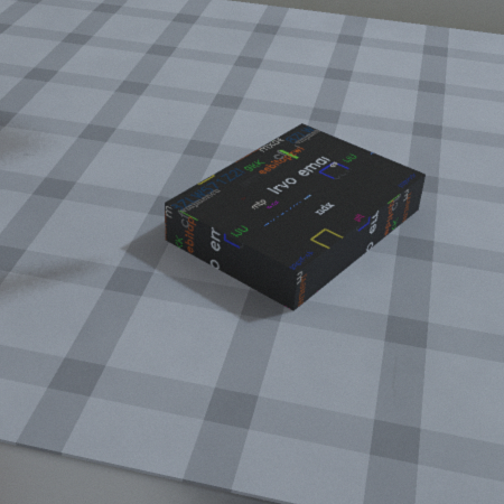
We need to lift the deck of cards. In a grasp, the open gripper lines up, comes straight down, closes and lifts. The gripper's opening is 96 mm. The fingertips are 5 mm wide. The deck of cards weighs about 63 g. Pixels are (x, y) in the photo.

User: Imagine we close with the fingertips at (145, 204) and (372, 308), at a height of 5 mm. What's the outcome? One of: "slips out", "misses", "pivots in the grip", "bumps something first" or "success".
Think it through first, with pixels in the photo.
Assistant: Way in: clear.
The fingers overlap it by 11 mm from their tips.
Width at the pads: 58 mm
Once gripped, the pads press on it head-on.
Weight: about 63 g
Center of mass: (298, 206), 31 mm horizontally from the middle of where it's gripped
The pads can hold that.
Answer: success
